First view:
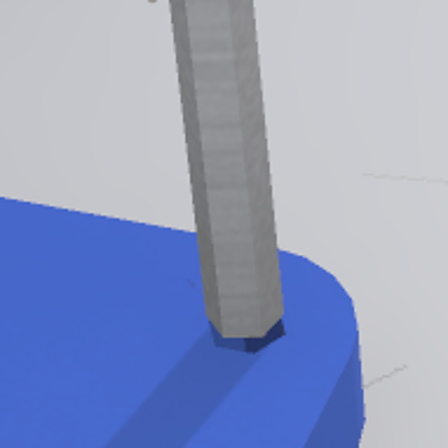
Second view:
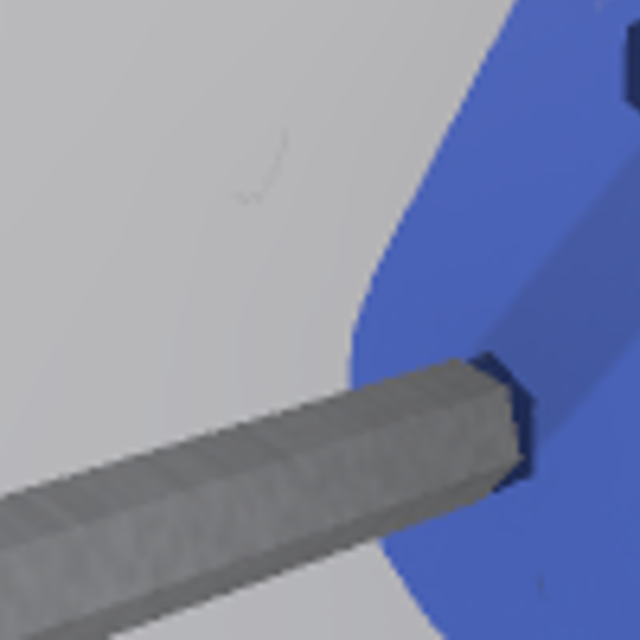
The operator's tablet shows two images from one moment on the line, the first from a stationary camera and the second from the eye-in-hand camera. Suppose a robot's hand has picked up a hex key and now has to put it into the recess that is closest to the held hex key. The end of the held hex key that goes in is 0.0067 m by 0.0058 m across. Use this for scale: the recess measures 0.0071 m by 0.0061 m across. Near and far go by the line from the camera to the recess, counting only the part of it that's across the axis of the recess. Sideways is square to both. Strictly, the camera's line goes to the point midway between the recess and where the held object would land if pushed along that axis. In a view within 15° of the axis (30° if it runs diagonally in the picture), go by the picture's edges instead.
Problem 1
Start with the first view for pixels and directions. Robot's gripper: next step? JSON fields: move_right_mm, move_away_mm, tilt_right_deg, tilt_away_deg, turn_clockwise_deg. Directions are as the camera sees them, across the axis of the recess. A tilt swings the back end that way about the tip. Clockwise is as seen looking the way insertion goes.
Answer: {"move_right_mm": 0.1, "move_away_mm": 0.1, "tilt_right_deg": 0, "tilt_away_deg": 0, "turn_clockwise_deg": 17}

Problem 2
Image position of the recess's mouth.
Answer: [246, 326]

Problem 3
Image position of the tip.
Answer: [245, 318]

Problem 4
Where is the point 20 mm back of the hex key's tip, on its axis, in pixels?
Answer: [225, 134]

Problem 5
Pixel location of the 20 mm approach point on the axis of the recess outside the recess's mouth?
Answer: [227, 144]

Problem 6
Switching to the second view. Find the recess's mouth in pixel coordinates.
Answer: [487, 423]

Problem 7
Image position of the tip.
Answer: [474, 426]

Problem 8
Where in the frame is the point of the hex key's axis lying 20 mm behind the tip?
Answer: [201, 518]

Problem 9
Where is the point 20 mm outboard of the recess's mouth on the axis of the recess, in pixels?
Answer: [216, 514]

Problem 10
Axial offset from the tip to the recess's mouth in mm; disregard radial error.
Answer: 1.1 mm

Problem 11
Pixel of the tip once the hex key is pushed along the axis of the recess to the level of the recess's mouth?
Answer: [488, 422]

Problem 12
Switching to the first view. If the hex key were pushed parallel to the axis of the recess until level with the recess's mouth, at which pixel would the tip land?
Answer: [246, 327]
